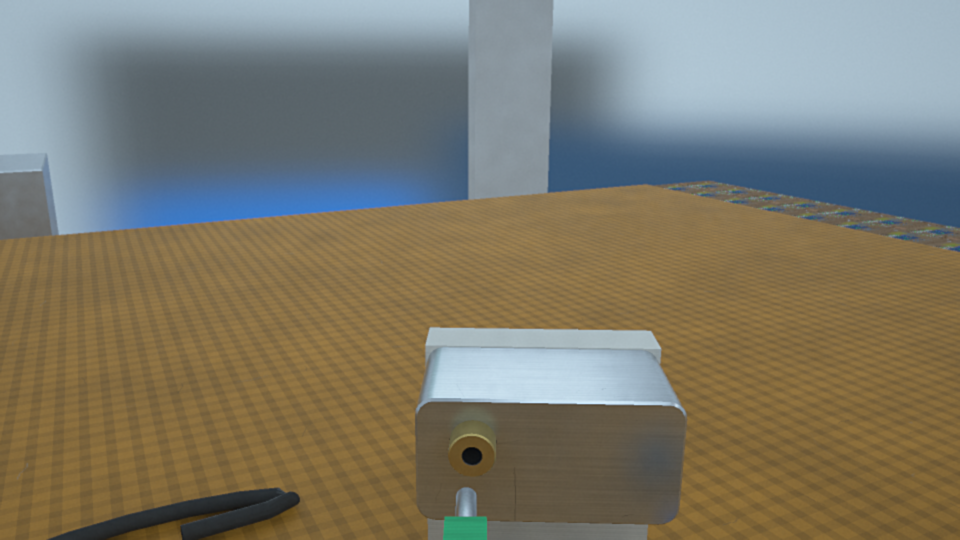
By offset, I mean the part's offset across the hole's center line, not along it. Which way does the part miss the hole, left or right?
left

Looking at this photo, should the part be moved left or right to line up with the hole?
It should be moved right.

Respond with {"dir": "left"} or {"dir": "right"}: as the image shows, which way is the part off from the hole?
{"dir": "left"}

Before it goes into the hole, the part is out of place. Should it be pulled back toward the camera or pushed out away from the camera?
Pushed out

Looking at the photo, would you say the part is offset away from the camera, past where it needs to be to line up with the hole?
No
